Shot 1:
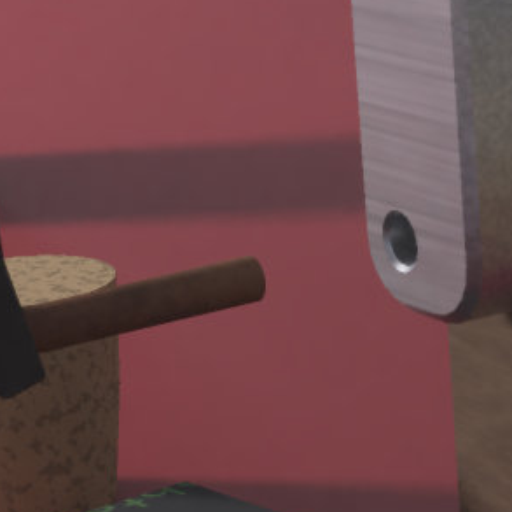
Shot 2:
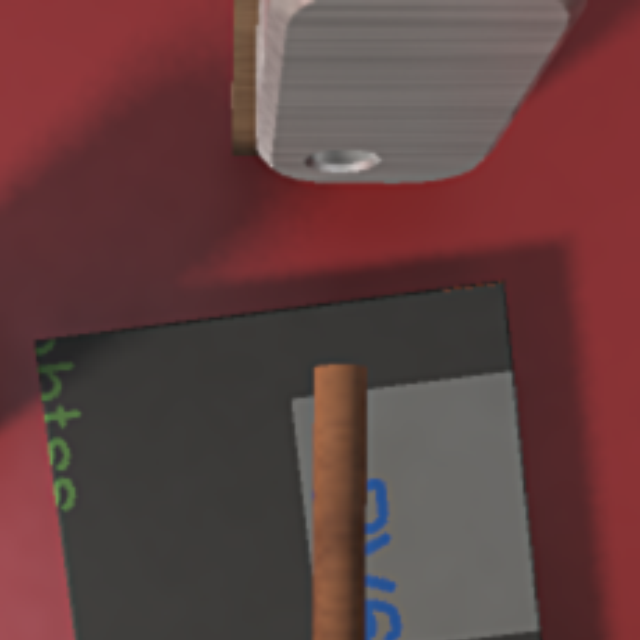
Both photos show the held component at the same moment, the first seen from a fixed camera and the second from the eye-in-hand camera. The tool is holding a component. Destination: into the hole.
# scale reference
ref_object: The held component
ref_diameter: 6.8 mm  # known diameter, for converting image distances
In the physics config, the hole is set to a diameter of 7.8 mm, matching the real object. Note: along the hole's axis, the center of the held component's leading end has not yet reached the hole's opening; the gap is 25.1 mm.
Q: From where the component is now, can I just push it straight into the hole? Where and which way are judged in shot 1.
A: Yes. It's lined up and straight, so push it straight in.
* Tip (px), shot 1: [253, 278]
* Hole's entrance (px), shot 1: [399, 241]
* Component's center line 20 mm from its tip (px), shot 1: [132, 306]
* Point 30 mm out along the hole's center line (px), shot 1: [223, 281]
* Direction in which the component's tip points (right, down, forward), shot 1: [0.89, -0.21, 0.41]
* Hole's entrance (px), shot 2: [341, 161]
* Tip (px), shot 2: [340, 368]
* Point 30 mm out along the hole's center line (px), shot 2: [339, 407]
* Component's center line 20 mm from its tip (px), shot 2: [339, 528]
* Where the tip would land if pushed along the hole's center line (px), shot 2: [343, 162]
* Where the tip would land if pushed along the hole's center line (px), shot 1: [400, 244]
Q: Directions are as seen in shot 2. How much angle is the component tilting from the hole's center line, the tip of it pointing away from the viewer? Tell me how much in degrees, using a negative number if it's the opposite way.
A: -0.2
